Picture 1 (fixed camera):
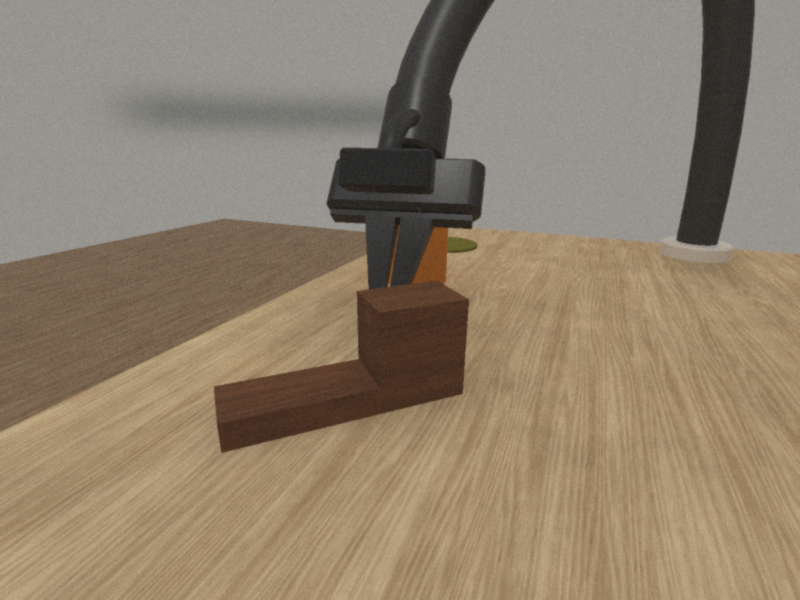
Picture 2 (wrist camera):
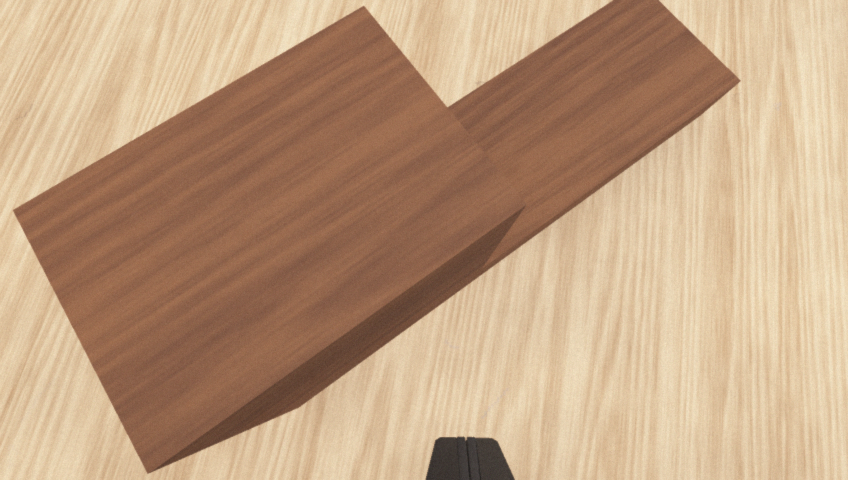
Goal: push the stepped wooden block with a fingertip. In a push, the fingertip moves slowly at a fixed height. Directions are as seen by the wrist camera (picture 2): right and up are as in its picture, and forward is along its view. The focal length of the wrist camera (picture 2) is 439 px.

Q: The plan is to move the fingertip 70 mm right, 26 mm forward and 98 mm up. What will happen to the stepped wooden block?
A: It slides, and turns counterclockwise by about 10° (seen from above).

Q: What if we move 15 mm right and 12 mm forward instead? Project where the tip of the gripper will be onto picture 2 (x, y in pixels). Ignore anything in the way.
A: [520, 424]

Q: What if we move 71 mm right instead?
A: [781, 445]
